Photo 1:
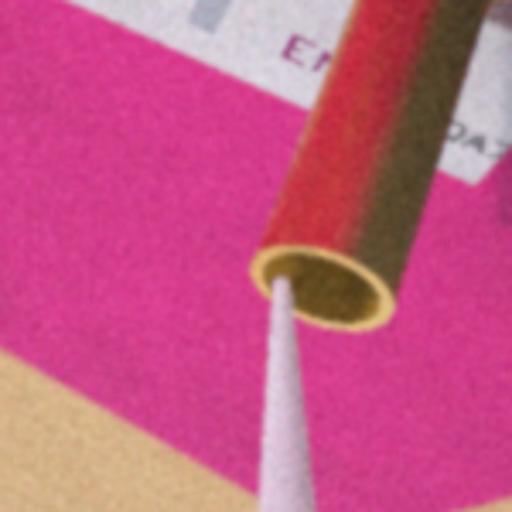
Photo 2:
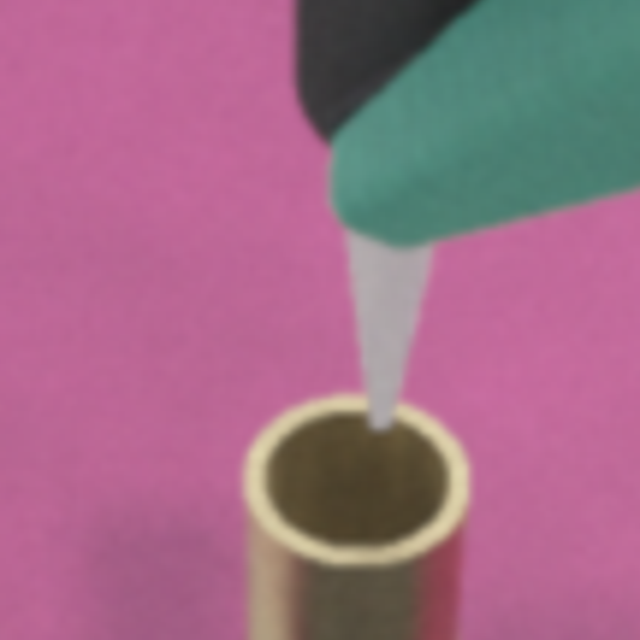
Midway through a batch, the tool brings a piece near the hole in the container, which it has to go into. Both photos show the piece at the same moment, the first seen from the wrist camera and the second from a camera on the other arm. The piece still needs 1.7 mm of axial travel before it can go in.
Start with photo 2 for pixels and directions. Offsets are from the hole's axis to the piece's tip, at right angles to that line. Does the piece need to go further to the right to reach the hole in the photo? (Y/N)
N
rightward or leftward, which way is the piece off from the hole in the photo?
rightward
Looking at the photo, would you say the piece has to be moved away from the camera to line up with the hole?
No
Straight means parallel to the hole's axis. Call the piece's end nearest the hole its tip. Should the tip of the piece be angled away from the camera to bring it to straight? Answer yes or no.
no
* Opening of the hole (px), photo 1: (320, 289)
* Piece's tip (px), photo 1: (281, 282)
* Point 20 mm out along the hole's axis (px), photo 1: (262, 457)
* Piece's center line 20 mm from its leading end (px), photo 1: (286, 466)
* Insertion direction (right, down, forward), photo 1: [0.39, -0.77, 0.50]
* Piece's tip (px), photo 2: (381, 418)
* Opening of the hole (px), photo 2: (357, 479)
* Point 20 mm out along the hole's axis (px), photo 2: (364, 256)
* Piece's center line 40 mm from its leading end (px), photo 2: (397, 107)
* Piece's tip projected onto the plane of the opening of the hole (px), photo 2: (380, 436)
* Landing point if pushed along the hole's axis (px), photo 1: (286, 269)
